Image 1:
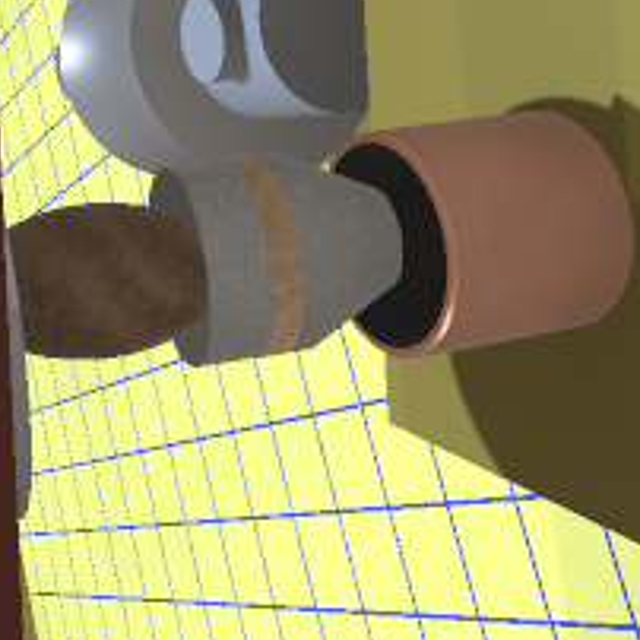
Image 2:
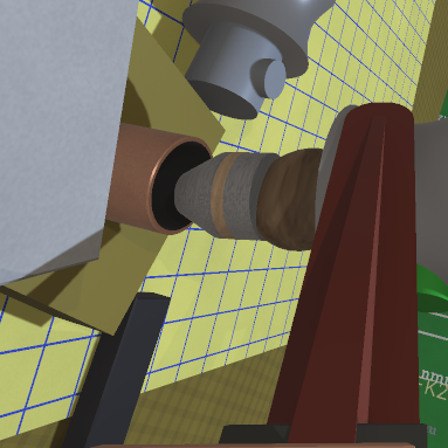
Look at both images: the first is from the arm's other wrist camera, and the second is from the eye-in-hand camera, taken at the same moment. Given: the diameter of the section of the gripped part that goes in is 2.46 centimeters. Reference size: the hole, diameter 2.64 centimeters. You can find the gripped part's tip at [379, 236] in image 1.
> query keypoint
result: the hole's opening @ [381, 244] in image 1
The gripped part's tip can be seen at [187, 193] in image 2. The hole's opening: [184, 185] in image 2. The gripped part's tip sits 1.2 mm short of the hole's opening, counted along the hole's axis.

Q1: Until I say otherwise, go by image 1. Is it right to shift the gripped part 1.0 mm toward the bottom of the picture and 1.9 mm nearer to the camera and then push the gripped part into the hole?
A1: Not yet. That move goes the wrong way. Swing the gripped part's back end 9 degrees nearer to the camera, pivoting on its leading end. Shift the gripped part 1.0 mm toward the bottom of the picture and 1.9 mm further from the camera. Then guide it straight in.
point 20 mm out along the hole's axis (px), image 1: [243, 266]
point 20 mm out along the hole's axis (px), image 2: [242, 198]
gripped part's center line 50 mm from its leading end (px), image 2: [348, 199]
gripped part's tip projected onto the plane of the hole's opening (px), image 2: [183, 192]
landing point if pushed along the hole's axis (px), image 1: [387, 235]
